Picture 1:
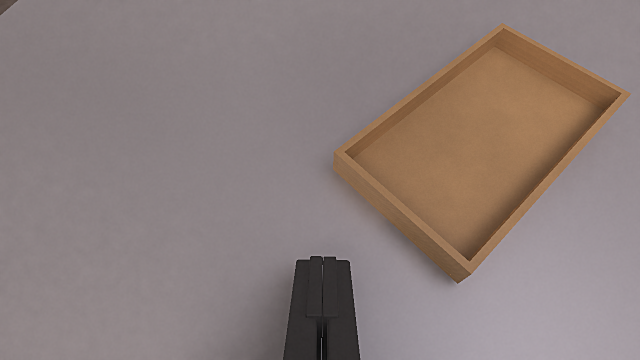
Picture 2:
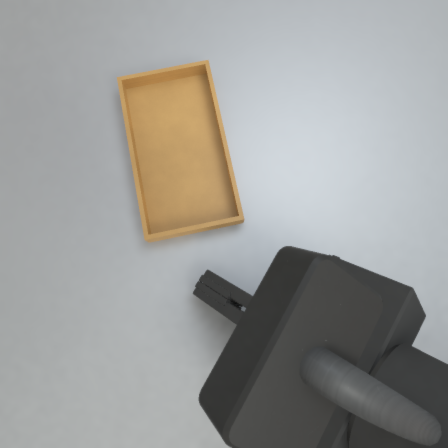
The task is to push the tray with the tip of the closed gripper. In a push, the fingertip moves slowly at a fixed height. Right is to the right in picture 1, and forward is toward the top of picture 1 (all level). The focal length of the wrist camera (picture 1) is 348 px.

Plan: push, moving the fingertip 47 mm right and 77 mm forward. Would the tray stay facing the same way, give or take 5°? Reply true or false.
false

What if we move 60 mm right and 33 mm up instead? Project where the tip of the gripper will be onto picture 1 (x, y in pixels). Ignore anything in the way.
[478, 254]

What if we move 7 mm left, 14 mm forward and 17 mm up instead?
[307, 236]
